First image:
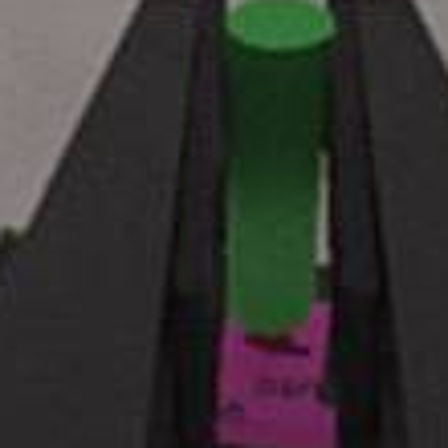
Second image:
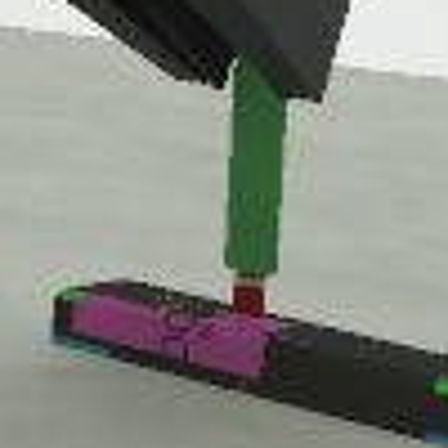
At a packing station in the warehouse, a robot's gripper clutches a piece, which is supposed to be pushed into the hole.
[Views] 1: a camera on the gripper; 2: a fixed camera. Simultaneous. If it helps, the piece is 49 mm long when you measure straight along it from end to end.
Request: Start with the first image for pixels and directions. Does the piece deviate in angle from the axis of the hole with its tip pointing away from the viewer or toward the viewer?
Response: Away
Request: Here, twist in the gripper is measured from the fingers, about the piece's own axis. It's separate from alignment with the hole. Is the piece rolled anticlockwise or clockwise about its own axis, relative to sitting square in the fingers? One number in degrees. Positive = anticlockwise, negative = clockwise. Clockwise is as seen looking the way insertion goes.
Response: 0
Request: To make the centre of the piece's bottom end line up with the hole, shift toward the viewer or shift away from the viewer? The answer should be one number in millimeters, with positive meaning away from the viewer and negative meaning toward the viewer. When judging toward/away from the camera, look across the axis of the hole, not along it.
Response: 0
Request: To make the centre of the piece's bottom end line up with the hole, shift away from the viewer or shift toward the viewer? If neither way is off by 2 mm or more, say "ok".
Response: ok
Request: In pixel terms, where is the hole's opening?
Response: (285,349)
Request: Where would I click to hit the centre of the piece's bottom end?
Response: (269,341)
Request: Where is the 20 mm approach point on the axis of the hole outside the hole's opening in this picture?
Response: (286,189)
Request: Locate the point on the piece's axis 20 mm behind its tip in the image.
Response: (273,230)
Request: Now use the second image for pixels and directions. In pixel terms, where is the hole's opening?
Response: (256,324)
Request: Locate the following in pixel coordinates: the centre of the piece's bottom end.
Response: (247,315)
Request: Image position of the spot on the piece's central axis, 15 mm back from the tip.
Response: (254,194)
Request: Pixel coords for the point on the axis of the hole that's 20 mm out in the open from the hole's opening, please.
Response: (277,156)
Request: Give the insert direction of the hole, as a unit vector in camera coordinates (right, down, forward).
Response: [-0.13, 0.97, 0.22]
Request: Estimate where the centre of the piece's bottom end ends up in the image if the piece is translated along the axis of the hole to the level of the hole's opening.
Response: (246,322)
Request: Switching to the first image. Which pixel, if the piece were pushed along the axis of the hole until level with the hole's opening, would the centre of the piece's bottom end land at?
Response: (269,347)
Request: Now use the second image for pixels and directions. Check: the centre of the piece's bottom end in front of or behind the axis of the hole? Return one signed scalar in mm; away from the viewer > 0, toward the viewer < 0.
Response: 1
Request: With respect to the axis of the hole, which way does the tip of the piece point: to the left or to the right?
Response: Right
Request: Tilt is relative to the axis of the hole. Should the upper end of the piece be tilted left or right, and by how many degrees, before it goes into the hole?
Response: Right, 4 degrees
